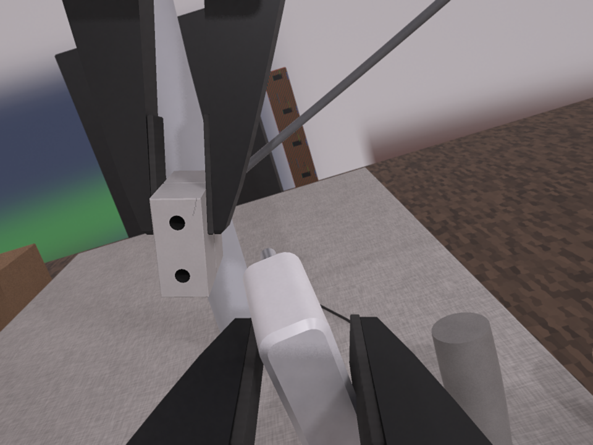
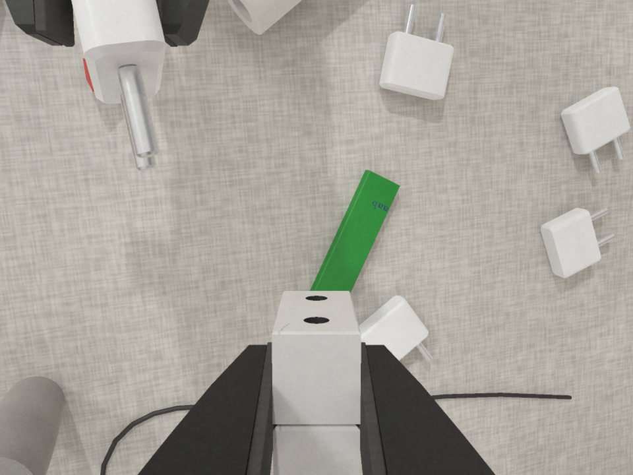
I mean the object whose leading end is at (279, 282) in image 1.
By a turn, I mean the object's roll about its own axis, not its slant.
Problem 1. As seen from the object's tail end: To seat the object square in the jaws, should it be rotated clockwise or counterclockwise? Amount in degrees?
18 degrees clockwise
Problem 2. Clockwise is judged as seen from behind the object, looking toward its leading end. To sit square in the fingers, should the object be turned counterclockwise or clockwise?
clockwise
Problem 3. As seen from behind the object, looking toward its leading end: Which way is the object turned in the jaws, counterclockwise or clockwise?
counterclockwise
